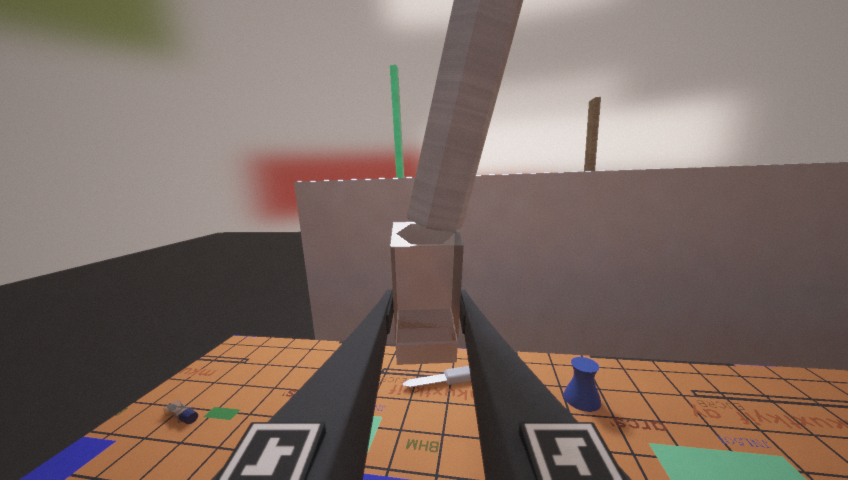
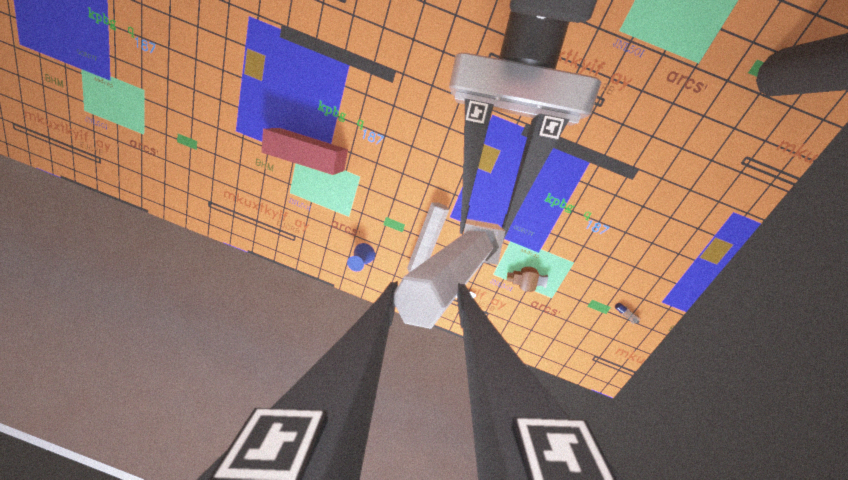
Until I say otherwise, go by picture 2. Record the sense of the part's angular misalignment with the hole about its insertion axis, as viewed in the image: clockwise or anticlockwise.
anticlockwise
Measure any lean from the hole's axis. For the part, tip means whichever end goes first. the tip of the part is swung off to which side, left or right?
right
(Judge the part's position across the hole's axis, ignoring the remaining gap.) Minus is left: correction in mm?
4.6 mm
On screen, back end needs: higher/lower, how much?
Higher, 5.6°
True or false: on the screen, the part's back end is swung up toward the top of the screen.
False
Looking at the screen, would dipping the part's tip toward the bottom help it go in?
Yes
